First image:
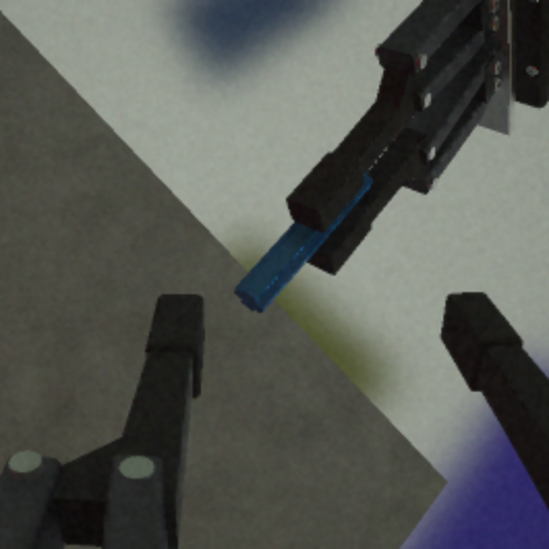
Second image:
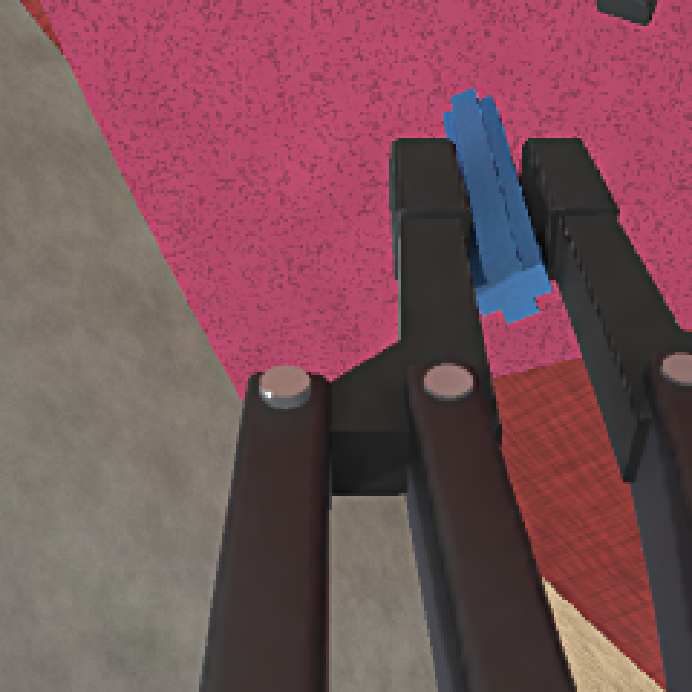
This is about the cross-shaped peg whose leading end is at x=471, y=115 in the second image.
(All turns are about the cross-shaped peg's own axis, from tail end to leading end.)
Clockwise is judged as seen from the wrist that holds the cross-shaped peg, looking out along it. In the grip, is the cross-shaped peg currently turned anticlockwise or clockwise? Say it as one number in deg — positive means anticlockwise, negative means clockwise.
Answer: 24
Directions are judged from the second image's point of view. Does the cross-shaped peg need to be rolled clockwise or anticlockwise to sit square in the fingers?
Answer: clockwise
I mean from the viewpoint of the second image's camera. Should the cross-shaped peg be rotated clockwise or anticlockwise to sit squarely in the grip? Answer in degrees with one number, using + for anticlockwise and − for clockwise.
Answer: -24
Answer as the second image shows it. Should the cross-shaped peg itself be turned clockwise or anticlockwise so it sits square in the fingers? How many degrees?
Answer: clockwise, 24°
